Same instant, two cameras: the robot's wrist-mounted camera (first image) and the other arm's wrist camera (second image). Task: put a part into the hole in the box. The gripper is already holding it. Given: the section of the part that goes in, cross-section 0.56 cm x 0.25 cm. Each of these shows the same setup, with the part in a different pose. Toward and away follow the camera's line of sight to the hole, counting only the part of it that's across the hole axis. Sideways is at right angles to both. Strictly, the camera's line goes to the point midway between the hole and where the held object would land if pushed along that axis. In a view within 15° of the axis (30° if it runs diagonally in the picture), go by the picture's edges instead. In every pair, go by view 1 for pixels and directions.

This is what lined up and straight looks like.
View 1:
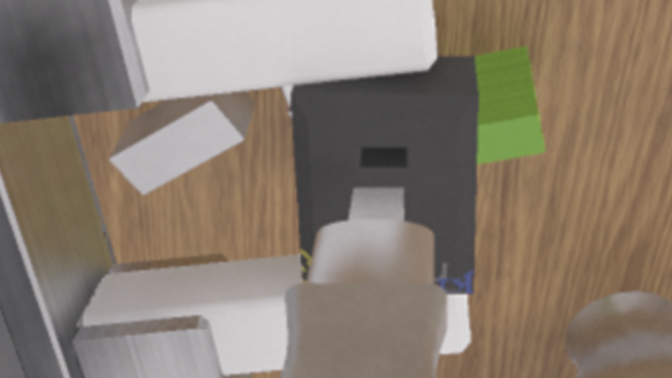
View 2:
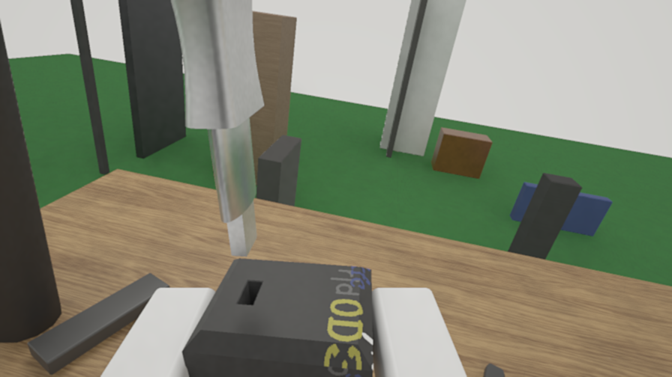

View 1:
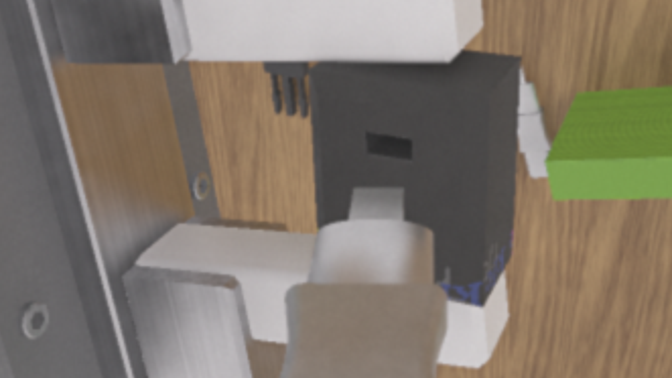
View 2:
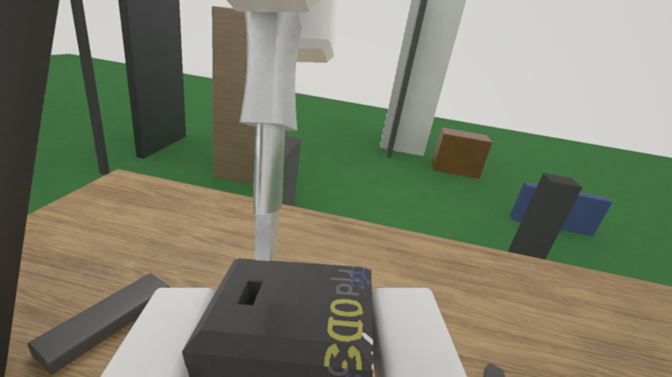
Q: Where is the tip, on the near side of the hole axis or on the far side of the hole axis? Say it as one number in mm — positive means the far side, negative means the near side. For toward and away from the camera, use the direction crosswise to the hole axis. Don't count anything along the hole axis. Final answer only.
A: +1
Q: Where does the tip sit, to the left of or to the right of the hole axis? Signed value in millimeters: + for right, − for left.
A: +3
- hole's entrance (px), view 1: (388, 146)
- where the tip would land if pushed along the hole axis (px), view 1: (401, 171)
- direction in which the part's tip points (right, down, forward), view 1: [0.02, -0.42, 0.91]
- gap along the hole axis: 7 mm

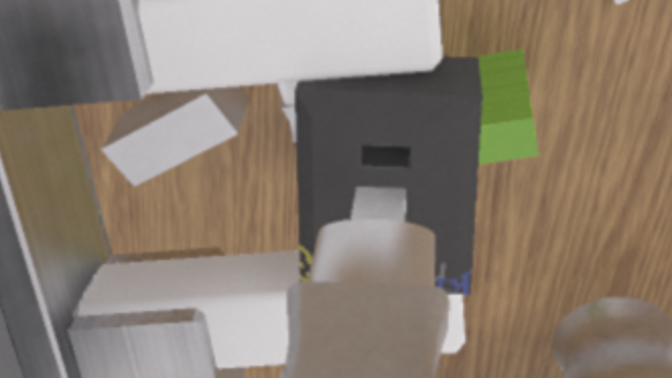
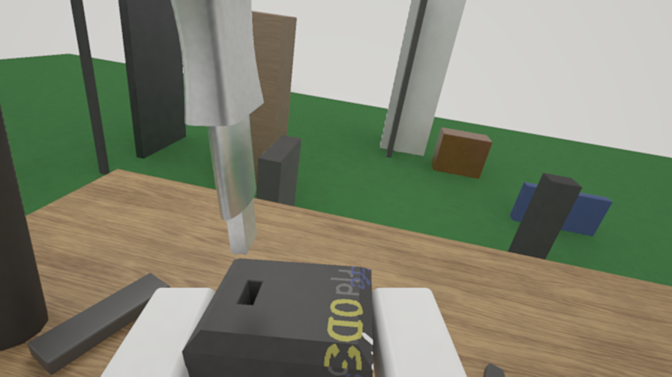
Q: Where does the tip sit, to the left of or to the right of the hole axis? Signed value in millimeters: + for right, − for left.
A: 0
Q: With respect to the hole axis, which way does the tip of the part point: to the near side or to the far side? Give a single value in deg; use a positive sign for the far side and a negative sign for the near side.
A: 0
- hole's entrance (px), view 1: (385, 157)
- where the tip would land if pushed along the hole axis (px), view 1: (385, 157)
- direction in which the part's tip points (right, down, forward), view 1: [0.02, -0.42, 0.91]
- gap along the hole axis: 10 mm
